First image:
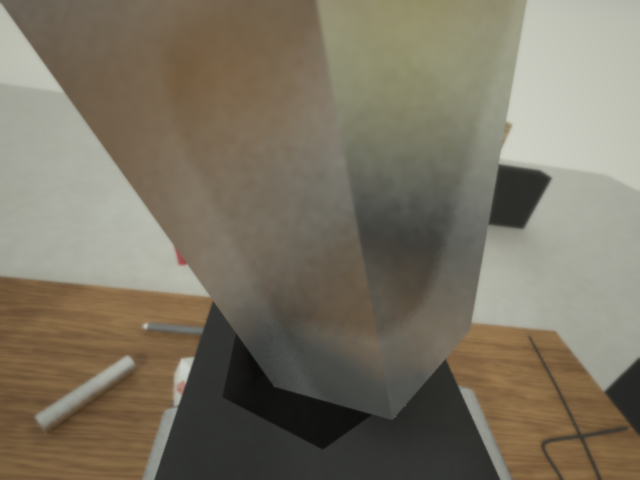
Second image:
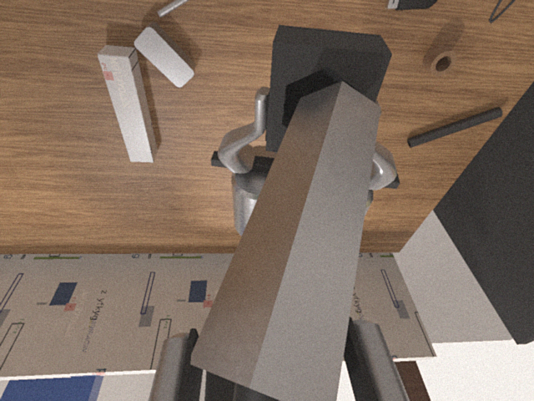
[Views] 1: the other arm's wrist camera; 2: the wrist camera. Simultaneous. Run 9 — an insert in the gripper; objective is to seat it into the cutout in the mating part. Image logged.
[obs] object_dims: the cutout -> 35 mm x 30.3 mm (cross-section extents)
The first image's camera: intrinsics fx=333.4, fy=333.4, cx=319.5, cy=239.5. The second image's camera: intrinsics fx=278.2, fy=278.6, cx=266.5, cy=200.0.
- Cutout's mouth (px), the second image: (319,109)
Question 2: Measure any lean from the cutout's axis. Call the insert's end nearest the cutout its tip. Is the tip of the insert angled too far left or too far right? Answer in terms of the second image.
Too far right
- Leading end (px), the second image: (336,121)
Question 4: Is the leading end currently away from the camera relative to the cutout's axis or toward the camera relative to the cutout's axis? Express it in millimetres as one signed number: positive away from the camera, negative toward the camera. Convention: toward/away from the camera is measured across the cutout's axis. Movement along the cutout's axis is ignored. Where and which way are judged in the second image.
2
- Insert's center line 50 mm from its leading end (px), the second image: (307,224)
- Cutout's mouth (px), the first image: (317,346)
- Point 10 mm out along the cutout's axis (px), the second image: (319,121)
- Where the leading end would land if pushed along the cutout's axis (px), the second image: (335,111)
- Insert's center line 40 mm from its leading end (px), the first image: (294,48)
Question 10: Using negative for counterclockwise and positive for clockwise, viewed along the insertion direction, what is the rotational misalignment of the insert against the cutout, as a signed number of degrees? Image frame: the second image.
-6°
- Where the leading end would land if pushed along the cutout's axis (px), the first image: (355,344)
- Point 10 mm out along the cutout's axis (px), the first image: (314,304)
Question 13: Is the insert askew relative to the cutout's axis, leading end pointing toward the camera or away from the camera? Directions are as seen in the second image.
Toward
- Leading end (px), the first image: (356,311)
